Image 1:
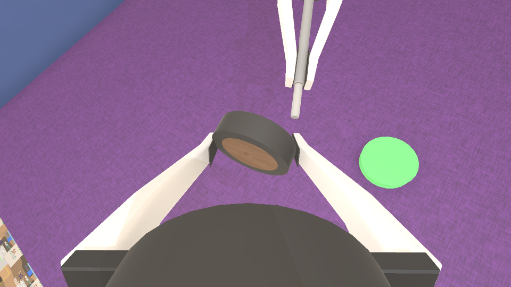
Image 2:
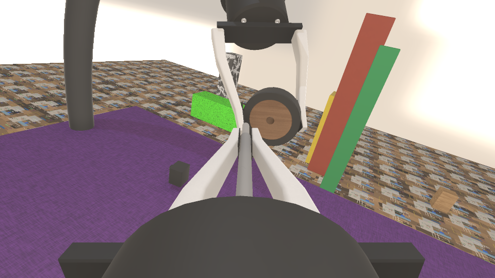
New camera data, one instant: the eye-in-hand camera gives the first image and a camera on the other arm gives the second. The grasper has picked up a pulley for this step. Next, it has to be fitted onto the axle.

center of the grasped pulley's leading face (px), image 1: (258, 135)
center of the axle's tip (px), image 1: (294, 117)
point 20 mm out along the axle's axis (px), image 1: (291, 146)
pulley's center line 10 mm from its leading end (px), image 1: (252, 148)
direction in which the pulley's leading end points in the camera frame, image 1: [0.40, -0.83, 0.38]
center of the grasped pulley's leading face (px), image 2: (270, 120)
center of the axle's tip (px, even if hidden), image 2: (245, 125)
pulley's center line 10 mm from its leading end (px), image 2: (272, 116)
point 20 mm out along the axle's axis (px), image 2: (245, 118)
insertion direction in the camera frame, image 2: [0.00, 0.37, -0.93]
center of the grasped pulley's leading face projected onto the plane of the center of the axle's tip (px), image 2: (272, 126)
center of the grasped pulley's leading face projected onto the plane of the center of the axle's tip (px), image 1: (262, 113)
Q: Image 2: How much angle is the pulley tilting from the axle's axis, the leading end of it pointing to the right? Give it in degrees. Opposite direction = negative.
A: -15
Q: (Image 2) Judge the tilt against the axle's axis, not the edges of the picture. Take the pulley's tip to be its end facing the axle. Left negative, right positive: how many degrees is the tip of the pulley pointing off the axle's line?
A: -15°
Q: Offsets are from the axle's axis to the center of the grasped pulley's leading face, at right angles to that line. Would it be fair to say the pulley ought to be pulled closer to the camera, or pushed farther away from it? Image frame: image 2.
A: pulled
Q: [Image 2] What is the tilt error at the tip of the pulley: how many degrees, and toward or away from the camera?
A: 3° away from the camera
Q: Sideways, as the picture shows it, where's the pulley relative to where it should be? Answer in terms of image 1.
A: Too far left
